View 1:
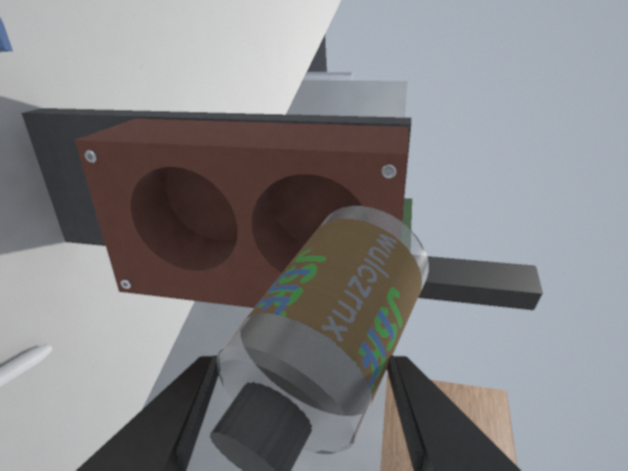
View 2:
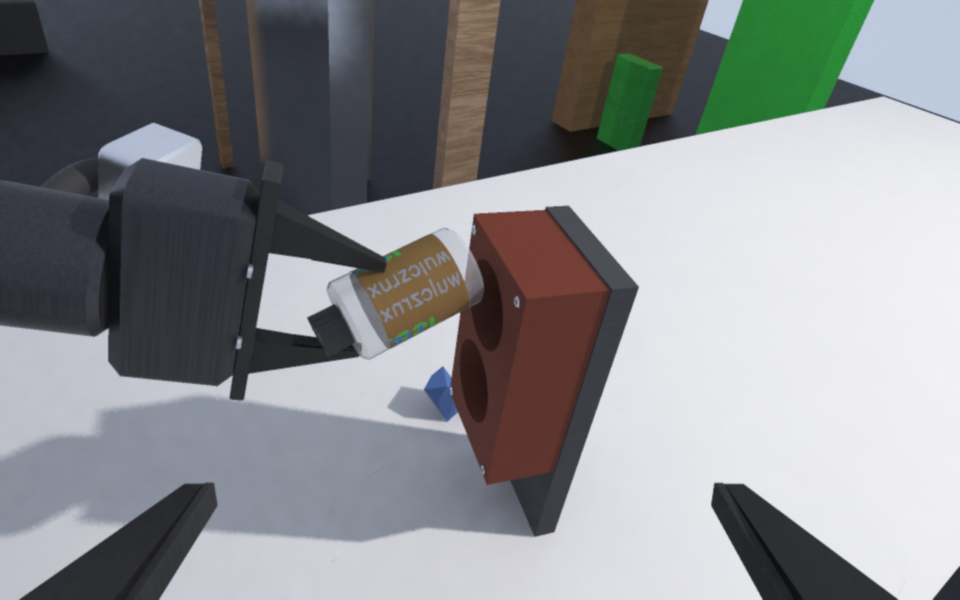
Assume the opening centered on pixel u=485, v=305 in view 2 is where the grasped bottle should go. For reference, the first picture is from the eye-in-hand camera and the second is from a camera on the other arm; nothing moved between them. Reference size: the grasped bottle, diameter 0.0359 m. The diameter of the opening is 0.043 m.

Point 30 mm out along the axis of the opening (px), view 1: (287, 278)
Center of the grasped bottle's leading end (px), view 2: (464, 263)
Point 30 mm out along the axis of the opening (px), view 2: (422, 312)
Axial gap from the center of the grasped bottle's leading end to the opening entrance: 12 mm
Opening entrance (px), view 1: (309, 232)
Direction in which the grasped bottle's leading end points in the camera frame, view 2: [0.85, -0.45, 0.29]
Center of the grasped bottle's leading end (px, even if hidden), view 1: (373, 250)

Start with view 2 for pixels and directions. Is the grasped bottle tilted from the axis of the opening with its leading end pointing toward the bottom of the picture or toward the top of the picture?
Up

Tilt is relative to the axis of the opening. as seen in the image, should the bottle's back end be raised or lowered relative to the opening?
it should be raised.
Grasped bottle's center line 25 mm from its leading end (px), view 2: (413, 288)
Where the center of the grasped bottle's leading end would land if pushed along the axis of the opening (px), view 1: (376, 233)
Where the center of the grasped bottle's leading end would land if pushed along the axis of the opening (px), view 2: (491, 261)

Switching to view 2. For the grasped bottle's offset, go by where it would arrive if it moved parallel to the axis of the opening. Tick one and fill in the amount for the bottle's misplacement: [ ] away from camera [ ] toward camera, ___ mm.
Toward camera, 13 mm

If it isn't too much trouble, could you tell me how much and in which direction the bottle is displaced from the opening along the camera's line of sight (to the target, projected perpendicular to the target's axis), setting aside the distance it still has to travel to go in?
13 mm toward the camera

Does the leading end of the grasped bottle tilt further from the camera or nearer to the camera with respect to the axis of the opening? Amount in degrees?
1° nearer
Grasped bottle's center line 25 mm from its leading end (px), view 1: (339, 306)
